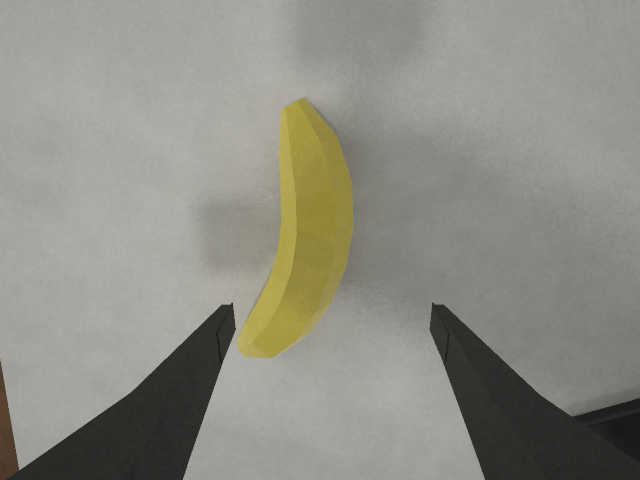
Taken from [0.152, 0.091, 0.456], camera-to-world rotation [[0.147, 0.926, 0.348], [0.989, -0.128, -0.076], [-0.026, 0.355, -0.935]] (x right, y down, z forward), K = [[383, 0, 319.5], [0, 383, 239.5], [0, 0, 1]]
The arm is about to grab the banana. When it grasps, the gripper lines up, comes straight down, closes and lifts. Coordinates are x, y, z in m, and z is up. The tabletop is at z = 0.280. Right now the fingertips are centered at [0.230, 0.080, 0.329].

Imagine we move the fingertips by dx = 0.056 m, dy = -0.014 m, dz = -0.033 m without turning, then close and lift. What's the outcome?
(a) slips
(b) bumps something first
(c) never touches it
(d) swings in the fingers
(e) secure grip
c

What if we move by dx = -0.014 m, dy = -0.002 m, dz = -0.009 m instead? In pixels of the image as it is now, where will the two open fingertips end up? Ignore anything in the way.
[227, 275] and [418, 275]

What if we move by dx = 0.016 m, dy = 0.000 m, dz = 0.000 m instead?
[243, 350] and [432, 350]

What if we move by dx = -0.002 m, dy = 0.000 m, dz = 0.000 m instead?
[233, 311] and [430, 311]

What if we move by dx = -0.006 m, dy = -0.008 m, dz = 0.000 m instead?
[211, 305] and [409, 305]
